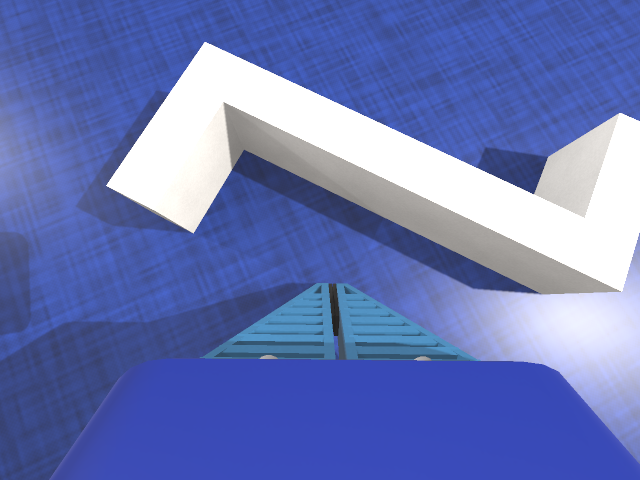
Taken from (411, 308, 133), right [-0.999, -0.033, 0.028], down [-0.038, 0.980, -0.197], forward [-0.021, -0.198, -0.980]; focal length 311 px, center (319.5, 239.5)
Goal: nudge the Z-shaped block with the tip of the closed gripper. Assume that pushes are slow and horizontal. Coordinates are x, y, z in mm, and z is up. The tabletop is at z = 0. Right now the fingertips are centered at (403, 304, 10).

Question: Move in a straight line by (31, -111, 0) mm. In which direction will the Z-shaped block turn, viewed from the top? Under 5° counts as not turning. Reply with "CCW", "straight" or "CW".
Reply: CW

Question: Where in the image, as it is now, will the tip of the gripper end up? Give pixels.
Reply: (270, 44)
